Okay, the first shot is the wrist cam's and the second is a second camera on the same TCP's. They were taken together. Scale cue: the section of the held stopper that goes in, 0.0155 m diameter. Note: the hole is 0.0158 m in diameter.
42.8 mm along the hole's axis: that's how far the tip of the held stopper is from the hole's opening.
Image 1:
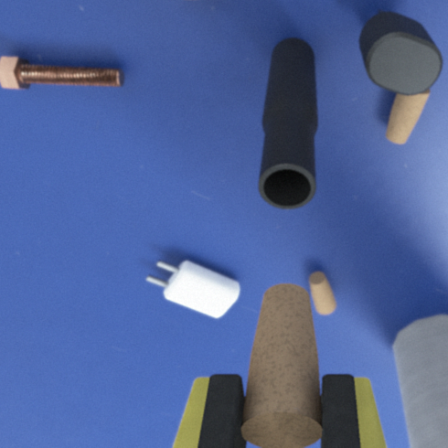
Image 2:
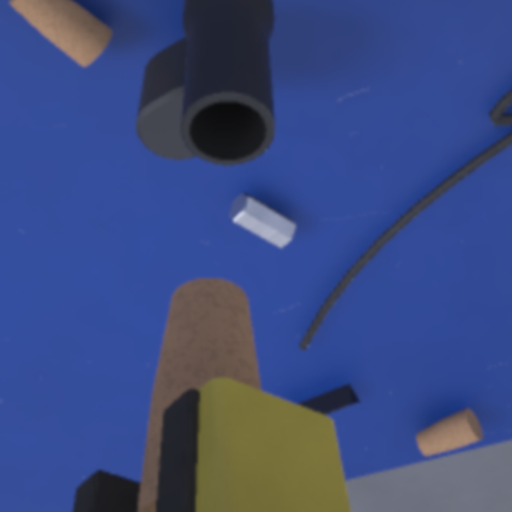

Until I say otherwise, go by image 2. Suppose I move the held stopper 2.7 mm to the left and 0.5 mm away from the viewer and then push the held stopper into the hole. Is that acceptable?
No. That move goes the wrong way. Move the held stopper 2.7 mm to the right and 0.5 mm away from the viewer. Then push it straight in.
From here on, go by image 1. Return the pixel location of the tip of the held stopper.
[286, 298]
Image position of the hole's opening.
[287, 188]
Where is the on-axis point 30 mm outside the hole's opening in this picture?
[284, 255]
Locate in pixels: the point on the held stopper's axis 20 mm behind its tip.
[283, 371]
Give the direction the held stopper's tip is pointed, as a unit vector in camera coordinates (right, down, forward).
[0.00, -0.59, 0.81]
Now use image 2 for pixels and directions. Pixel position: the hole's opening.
[227, 131]
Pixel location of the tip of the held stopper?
[209, 302]
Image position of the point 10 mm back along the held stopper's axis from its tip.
[208, 359]
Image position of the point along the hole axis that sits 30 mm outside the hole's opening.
[227, 243]
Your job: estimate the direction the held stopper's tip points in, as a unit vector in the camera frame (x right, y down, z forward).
[0.00, -0.59, 0.81]
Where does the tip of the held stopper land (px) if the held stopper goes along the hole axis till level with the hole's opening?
[214, 129]
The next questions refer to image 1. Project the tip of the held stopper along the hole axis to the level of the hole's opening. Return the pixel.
[290, 194]
